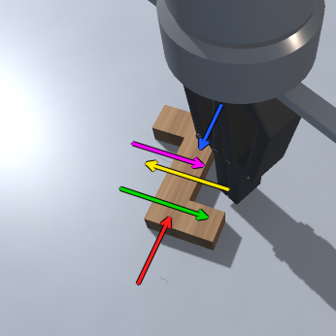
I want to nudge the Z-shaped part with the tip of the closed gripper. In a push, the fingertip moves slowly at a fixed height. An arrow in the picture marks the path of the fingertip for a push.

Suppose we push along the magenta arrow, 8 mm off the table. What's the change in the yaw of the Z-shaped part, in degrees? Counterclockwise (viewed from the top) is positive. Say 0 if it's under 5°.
-25
